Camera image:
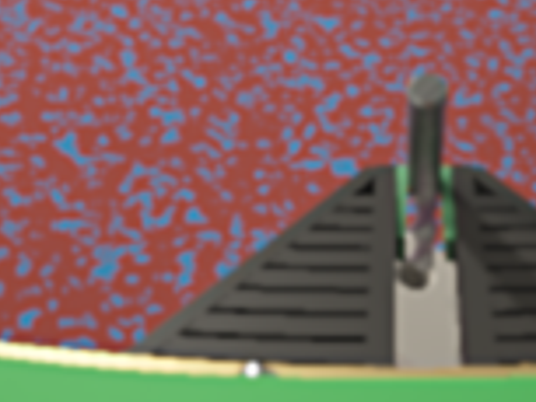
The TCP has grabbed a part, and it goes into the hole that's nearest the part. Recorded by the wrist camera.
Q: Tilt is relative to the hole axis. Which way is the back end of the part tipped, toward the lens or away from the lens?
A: Toward the lens

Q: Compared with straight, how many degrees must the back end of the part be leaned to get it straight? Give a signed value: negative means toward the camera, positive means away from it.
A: +21°

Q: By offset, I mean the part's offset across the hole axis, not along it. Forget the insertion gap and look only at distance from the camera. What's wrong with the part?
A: Too close to the camera.

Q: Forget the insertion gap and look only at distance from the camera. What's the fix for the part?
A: Move it away from the camera.

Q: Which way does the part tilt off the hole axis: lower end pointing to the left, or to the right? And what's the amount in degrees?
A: right, 4°

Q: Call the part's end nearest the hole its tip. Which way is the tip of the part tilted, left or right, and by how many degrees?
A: Right, 4 degrees
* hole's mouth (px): (415, 274)
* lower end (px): (420, 263)
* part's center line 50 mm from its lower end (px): (426, 125)
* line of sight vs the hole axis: 42°
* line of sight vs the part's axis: 22°
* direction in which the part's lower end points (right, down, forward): [0.00, 0.59, 0.81]
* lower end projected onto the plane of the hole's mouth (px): (413, 293)
